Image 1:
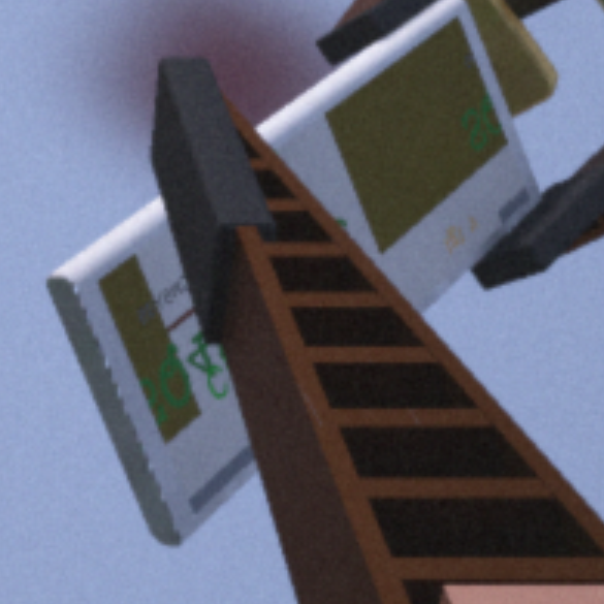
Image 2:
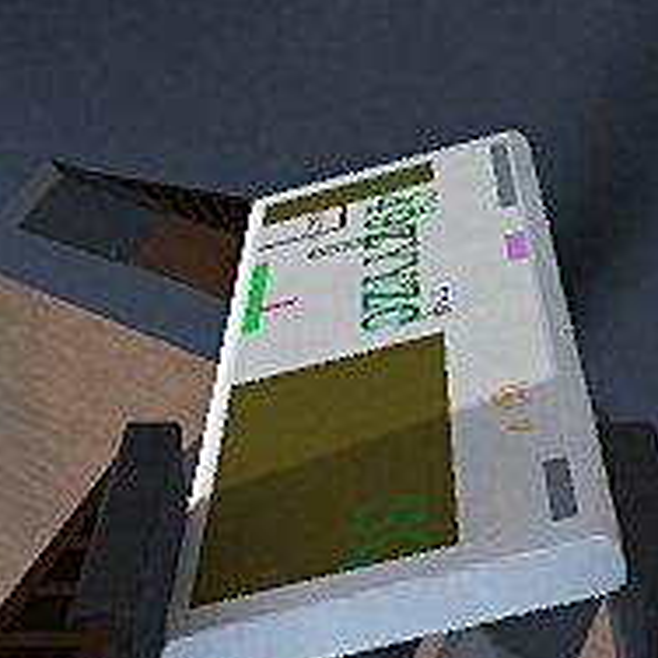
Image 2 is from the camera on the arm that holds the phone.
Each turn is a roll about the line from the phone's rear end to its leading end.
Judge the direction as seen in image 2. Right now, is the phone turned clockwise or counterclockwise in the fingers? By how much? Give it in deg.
Counterclockwise, 16 degrees
